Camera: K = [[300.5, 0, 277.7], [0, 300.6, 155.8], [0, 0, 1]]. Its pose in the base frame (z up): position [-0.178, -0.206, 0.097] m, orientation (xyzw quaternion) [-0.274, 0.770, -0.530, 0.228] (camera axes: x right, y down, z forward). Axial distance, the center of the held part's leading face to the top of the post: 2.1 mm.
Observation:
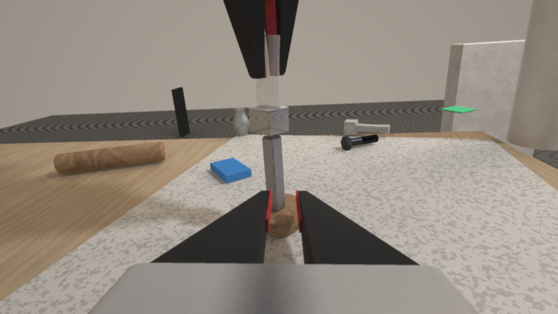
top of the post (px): [271, 135]
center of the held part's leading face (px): [269, 131]
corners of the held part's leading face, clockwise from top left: [249, 131], [269, 126], [289, 130], [269, 136]
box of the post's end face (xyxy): [263, 133, 279, 137]
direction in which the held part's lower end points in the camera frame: [0.02, 0.94, 0.33]
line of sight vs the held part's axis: 76°
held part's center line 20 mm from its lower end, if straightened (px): [266, 93]
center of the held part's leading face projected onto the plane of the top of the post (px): [269, 135]
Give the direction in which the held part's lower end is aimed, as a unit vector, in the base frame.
[0.03, 0.04, -1.00]
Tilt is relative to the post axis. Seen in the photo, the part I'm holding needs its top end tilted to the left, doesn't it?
Yes
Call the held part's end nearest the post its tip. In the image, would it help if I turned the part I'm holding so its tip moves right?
Yes
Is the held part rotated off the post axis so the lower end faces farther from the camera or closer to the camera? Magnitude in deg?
0°
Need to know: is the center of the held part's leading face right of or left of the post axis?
left
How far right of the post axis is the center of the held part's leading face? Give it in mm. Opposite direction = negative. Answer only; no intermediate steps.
-1.0
